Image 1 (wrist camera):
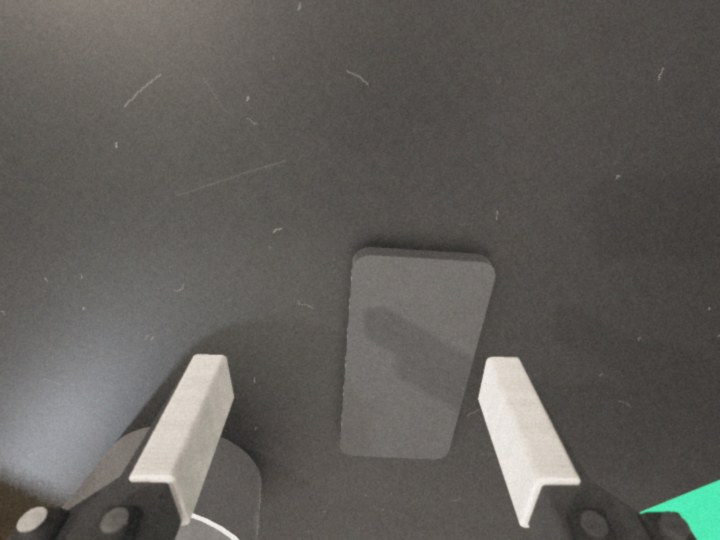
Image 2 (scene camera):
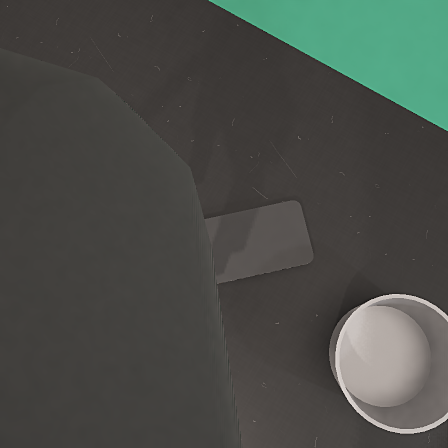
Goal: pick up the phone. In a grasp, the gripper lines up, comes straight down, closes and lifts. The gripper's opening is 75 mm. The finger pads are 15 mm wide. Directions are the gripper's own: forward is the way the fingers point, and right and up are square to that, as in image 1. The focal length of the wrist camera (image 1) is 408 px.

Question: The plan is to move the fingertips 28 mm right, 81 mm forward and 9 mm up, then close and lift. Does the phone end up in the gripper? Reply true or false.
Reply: false

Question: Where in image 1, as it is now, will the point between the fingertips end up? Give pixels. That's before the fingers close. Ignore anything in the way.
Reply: [418, 238]

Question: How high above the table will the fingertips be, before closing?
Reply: 3 mm

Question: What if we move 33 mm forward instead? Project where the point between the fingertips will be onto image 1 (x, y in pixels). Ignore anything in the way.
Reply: [357, 314]

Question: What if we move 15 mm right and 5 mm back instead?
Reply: [410, 391]

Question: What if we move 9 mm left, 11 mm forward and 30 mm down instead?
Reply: [331, 417]

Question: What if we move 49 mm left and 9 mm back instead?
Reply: [179, 400]

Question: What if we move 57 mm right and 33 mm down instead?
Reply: [524, 451]

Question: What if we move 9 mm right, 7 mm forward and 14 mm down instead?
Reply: [382, 393]

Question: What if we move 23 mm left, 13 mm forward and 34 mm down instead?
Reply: [294, 420]
